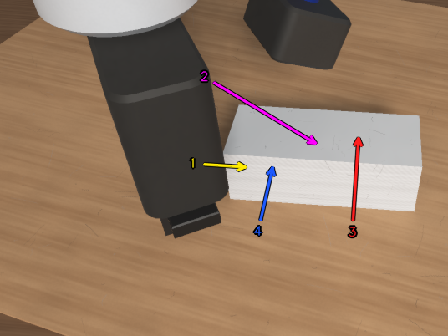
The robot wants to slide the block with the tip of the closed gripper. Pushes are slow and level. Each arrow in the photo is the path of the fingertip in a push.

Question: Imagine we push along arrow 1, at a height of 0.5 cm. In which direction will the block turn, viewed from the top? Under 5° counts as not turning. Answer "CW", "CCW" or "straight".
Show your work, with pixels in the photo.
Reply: The push goes from (204, 164) to (245, 167).
In the photo, it goes mostly right.
The center of mass is at (324, 157). Projected to the push's height, it's at (324, 171).
The push's line passes through the center of mass.
Pushing right, through the center of mass, slides it with almost no turn.
Answer: straight
